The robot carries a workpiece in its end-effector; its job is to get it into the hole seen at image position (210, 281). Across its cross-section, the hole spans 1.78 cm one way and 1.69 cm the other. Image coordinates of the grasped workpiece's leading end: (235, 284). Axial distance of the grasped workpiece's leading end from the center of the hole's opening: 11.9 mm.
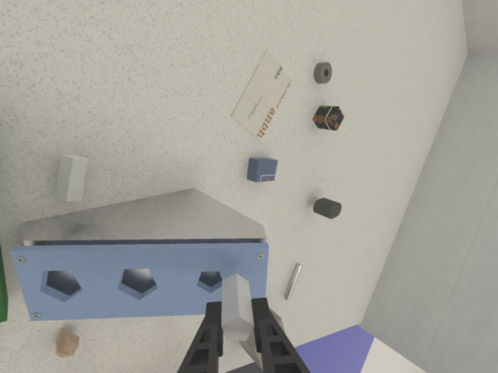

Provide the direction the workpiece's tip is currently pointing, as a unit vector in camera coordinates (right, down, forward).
[-0.09, -0.33, 0.94]
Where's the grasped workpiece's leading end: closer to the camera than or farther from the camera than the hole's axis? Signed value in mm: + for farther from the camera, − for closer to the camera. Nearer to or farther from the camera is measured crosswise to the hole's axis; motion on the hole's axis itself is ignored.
-6.8
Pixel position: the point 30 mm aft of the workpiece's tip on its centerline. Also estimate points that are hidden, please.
(237, 328)
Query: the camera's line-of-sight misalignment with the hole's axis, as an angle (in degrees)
39.1°
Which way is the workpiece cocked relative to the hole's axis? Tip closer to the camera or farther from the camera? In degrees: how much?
closer, 0.7°
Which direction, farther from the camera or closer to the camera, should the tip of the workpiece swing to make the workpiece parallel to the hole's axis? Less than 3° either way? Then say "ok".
ok
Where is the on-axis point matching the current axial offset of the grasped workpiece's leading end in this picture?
(209, 294)
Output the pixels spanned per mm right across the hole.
1.6
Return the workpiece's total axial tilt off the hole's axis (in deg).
0.9°
